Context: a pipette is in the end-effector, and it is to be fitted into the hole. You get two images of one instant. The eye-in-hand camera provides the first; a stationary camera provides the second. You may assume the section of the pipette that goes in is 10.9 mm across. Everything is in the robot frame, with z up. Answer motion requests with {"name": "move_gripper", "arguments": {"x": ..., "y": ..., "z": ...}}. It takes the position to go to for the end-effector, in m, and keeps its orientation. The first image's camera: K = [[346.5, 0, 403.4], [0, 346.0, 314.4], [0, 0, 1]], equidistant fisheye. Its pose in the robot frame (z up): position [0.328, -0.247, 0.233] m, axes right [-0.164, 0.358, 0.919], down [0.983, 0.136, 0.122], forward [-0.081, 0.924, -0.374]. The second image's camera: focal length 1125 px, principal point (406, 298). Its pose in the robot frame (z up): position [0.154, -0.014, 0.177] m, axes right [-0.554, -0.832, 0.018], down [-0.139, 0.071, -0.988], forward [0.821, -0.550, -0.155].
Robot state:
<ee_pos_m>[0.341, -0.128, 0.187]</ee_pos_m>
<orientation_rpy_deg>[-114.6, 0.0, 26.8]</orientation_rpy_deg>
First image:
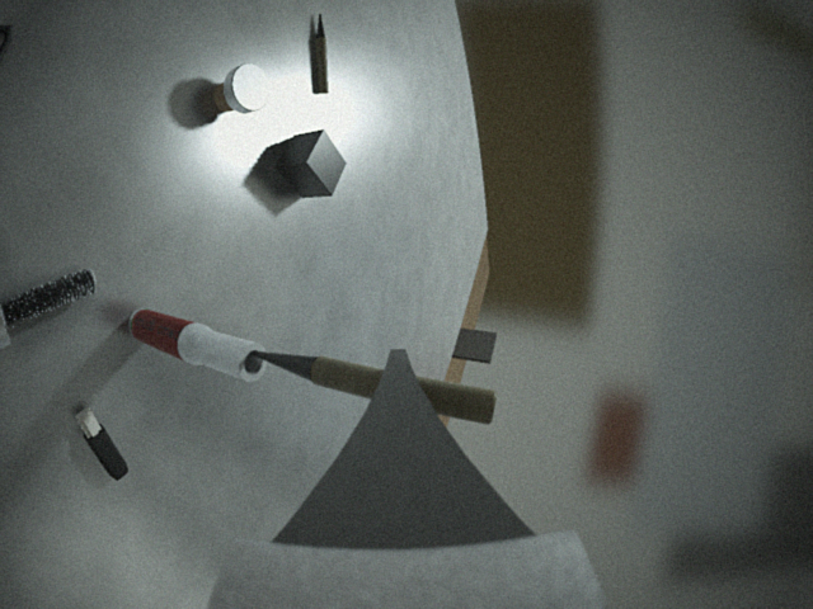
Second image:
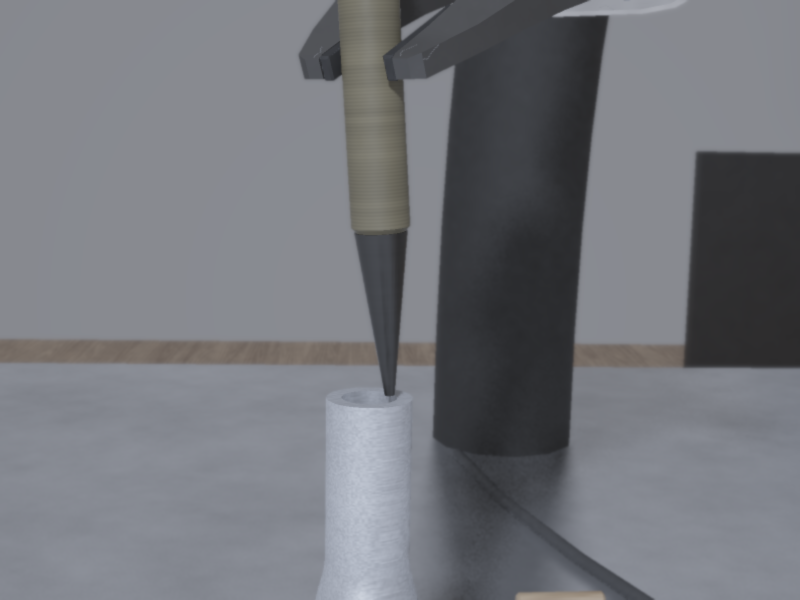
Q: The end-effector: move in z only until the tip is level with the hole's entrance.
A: {"name": "move_gripper", "arguments": {"x": 0.341, "y": -0.128, "z": 0.186}}
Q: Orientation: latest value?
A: [-114.6, 0.0, 26.8]
